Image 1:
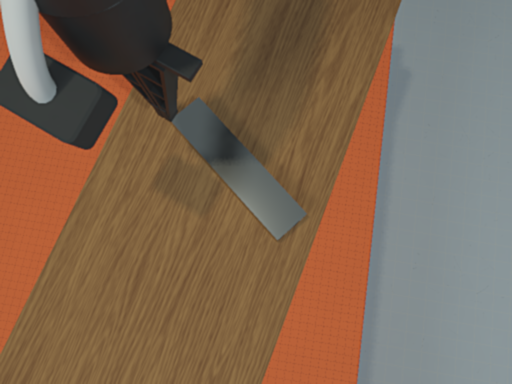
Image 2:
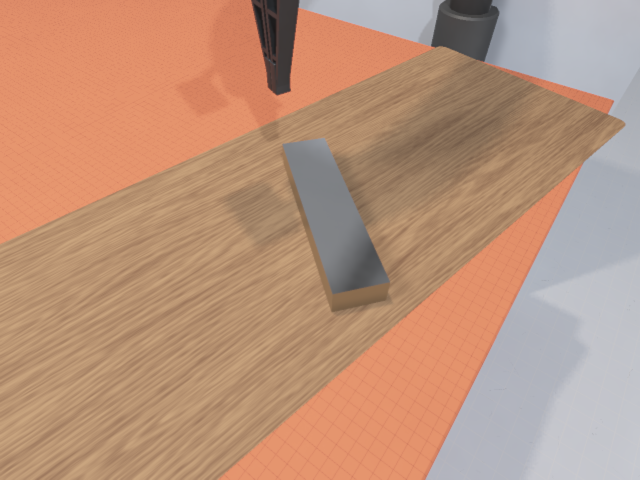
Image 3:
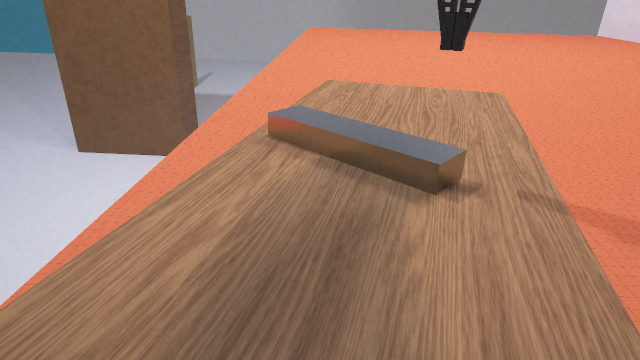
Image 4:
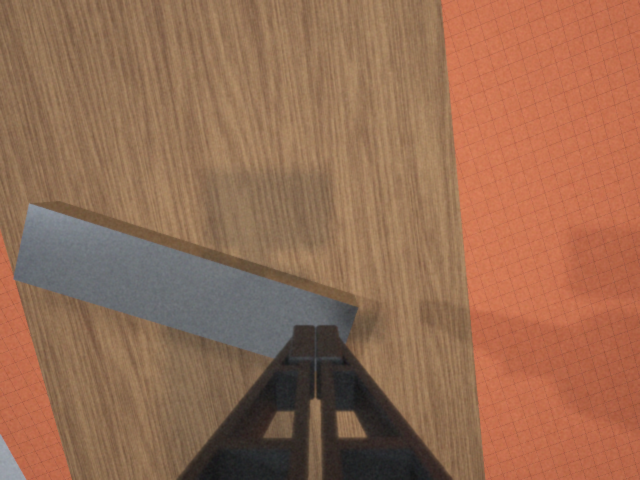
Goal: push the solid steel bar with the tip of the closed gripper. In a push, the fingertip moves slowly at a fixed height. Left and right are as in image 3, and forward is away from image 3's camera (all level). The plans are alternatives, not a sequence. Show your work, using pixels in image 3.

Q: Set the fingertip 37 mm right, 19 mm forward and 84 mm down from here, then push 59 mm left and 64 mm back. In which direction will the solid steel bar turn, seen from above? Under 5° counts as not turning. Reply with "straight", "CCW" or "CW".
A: Center of mass: [354, 141]
Path: [473, 153] to [420, 184]
Looking along the push, its line passes 77 mm left of the center of mass.
Pushing on the left turns it clockwise.
Answer: CW

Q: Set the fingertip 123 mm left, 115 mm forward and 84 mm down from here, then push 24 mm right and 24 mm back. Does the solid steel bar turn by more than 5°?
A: Center of mass: [354, 141]
Path: [289, 116] to [311, 123]
Looking along the push, its line passes 21 mm left of the center of mass.
The fingertip meets that side 44° from head-on, so it slides along it, and the force ends up near the center of mass.
Answer: No

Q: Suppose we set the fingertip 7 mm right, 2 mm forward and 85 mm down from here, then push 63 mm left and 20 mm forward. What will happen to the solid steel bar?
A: Center of mass: [354, 141]
Path: [443, 160] to [361, 150]
Looking along the push, its line passes 1 mm left of the center of mass.
The fingertip meets that side 65° from head-on, so it slides along it, and the force ends up left of the center of mass.
That turns it clockwise.
Answer: It slides, and turns clockwise by about 15° (seen from above).

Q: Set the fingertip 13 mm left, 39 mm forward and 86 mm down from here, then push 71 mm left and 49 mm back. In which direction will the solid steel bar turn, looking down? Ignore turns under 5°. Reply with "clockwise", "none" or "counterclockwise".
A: Center of mass: [354, 141]
Path: [408, 145] to [328, 165]
Looking along the push, its line passes 16 mm left of the center of mass.
Pushing on the left turns it clockwise.
Answer: clockwise

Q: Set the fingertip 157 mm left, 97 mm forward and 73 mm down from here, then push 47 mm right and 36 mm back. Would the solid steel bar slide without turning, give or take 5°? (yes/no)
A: Center of mass: [354, 141]
Path: [253, 110] to [299, 121]
The line of the push goes through the center of mass.
That leaves almost no lever to turn it.
Answer: yes

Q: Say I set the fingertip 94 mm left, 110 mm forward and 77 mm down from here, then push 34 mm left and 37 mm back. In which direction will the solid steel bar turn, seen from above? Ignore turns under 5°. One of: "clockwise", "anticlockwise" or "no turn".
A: Center of mass: [354, 141]
Path: [317, 111] to [280, 121]
Looking along the push, its line passes 81 mm right of the center of mass.
Pushing on the right turns it counterclockwise.
Answer: anticlockwise

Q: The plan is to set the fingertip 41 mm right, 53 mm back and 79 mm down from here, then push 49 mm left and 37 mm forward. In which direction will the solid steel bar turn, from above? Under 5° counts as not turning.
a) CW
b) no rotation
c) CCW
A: Center of mass: [354, 141]
Path: [518, 184] to [430, 162]
The line of the push goes through the center of mass.
That leaves almost no lever to turn it.
Answer: b

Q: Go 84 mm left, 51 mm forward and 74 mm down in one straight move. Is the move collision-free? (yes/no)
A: Path of the gripper's tip: [451, 49] to [328, 126]
Height above the table: 90 mm to 16 mm
After 113 mm, a finger hits the solid steel bar at [339, 119].
Answer: no
